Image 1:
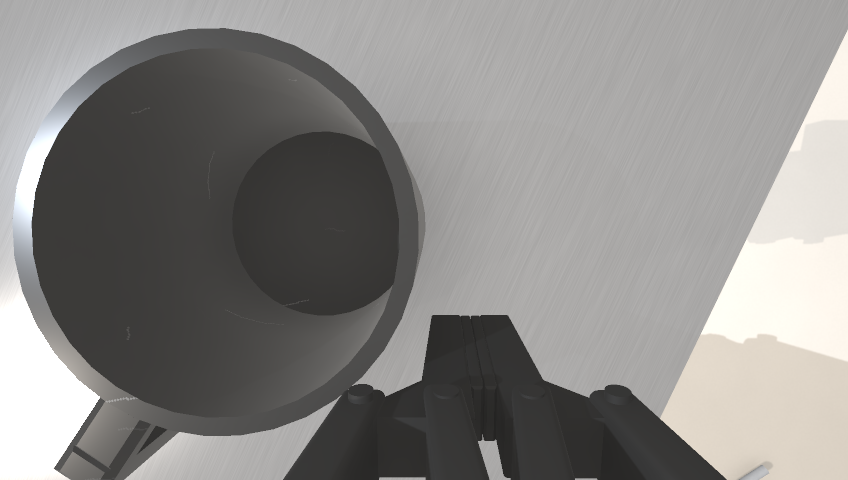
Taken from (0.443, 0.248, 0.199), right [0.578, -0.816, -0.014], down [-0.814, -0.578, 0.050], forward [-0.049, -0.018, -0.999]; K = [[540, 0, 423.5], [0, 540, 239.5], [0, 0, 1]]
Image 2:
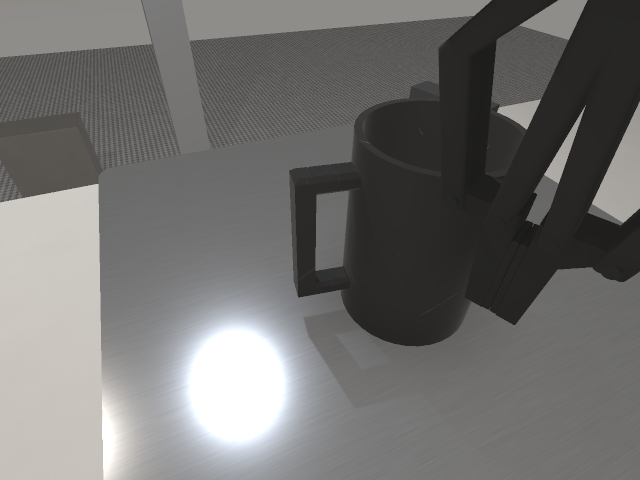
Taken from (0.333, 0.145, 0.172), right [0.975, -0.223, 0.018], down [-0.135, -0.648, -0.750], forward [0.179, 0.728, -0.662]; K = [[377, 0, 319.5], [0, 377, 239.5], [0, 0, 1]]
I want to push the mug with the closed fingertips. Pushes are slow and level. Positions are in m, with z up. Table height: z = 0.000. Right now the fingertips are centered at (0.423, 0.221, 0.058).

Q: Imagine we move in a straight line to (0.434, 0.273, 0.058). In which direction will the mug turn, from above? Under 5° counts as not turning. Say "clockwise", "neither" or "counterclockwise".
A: counterclockwise

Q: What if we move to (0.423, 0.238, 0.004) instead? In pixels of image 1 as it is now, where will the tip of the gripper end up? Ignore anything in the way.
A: (420, 274)

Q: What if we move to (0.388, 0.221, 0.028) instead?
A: (400, 401)
